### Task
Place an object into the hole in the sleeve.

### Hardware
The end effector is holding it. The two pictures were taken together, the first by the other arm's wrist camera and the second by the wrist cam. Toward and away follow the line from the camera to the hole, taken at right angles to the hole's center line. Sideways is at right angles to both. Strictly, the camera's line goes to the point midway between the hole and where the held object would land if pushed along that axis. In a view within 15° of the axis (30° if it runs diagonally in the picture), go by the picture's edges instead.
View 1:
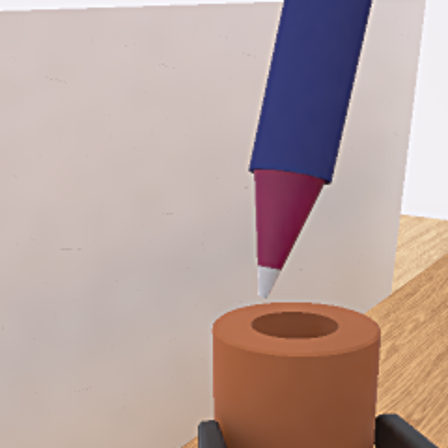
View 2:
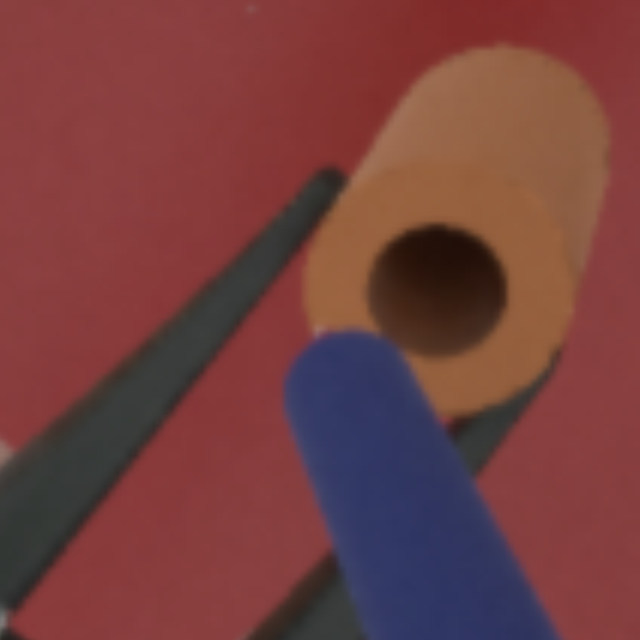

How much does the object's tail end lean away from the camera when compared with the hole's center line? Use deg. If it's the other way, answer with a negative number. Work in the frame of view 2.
-8
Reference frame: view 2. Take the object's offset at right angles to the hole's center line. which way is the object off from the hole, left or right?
left
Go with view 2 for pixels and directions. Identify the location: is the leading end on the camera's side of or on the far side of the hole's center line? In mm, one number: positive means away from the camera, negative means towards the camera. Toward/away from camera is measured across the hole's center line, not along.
6
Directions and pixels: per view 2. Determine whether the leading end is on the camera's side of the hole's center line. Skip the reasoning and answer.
no
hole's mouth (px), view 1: (294, 324)
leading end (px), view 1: (263, 297)
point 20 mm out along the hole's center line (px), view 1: (297, 187)
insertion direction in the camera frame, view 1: [0.07, 0.95, 0.32]
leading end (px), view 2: (320, 333)
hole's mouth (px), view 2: (436, 292)
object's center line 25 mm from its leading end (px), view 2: (364, 429)
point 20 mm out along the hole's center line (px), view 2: (403, 363)
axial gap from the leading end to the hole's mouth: 7 mm
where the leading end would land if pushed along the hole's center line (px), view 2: (333, 311)
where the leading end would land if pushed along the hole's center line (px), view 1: (262, 343)
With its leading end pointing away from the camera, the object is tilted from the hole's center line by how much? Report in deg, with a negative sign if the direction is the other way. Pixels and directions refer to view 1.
-14
